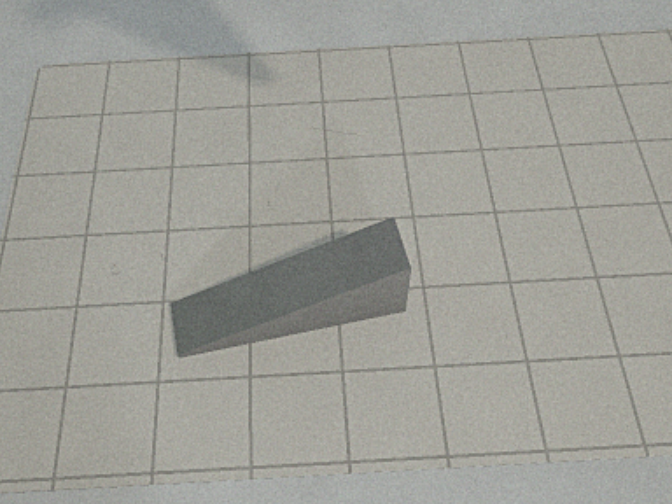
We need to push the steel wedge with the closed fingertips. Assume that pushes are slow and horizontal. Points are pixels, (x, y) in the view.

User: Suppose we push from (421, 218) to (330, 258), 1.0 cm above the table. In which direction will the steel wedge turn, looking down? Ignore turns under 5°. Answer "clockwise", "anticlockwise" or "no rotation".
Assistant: no rotation
